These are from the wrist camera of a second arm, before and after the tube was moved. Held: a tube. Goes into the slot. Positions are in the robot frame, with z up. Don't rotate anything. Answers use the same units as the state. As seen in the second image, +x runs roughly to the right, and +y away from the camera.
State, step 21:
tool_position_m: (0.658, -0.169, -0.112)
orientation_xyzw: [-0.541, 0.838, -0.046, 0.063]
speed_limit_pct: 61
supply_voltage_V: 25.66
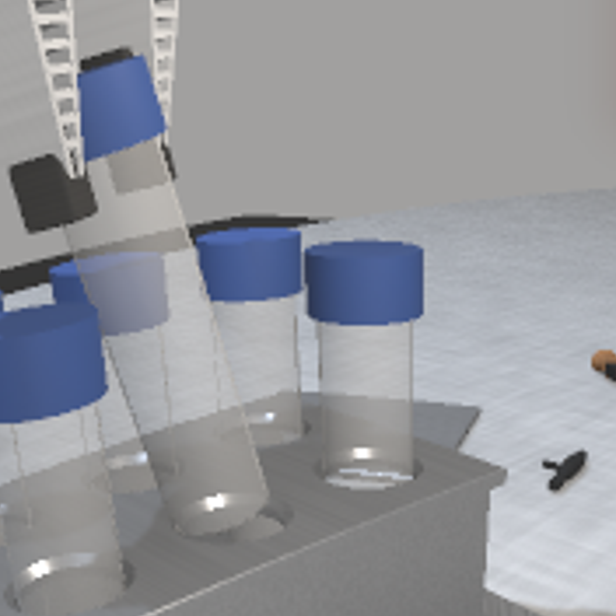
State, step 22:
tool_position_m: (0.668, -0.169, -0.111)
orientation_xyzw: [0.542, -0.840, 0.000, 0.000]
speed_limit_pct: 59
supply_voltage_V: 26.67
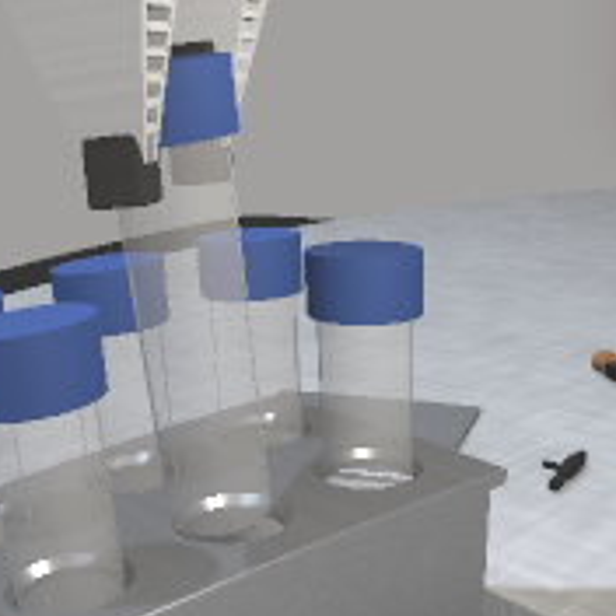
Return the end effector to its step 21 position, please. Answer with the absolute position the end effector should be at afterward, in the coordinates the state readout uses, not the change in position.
(0.658, -0.169, -0.112)
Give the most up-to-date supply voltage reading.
26.67 V
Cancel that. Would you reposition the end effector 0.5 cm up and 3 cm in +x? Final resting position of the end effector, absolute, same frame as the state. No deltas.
(0.698, -0.169, -0.106)
